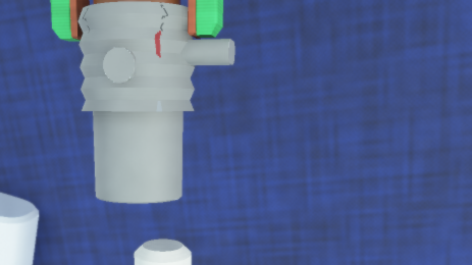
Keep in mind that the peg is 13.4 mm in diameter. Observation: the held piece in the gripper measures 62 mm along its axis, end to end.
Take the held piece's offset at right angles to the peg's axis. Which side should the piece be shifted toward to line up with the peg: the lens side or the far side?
the lens side

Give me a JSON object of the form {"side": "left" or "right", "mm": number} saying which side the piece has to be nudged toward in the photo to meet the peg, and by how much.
{"side": "right", "mm": 5}

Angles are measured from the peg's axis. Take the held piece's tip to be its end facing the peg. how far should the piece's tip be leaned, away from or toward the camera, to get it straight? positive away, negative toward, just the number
+5°
